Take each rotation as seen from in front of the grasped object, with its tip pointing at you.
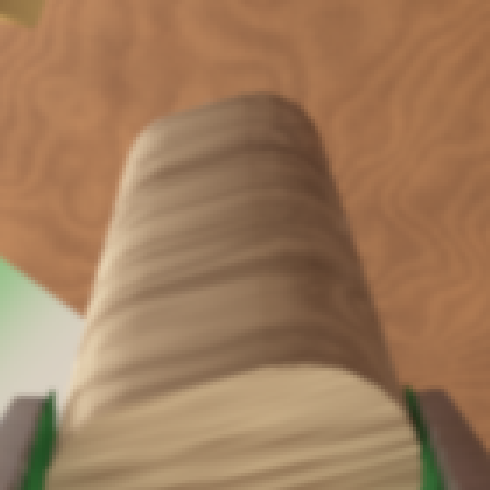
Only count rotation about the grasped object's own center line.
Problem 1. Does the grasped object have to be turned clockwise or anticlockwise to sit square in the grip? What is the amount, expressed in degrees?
15 degrees anticlockwise
